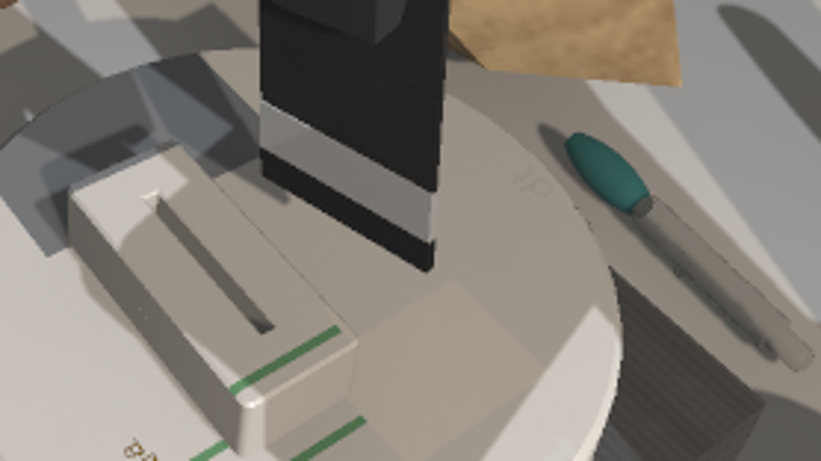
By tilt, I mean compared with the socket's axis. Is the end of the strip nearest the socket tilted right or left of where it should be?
right

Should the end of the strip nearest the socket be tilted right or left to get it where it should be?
left

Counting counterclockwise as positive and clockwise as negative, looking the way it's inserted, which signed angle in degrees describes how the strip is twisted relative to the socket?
10.6°

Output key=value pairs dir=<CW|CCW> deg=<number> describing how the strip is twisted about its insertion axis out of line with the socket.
dir=CCW deg=10.6

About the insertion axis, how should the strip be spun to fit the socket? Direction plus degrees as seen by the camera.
CW 10.6°

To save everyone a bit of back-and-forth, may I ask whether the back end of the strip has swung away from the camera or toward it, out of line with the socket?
Away

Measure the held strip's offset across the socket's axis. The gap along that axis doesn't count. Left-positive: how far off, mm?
-13.8 mm

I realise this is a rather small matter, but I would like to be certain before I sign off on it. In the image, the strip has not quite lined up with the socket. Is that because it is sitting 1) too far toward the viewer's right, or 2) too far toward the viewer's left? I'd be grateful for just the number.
1

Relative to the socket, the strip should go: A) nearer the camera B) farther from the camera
B
